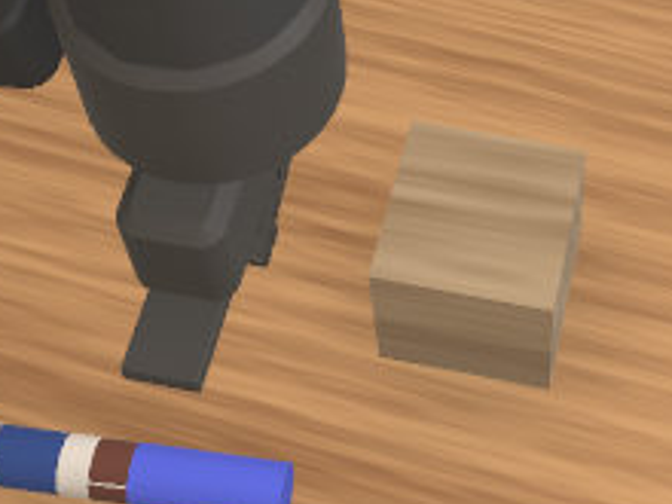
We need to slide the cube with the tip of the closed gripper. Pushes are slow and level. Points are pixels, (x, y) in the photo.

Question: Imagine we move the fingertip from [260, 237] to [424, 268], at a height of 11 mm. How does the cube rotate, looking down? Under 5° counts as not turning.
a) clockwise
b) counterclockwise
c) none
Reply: c
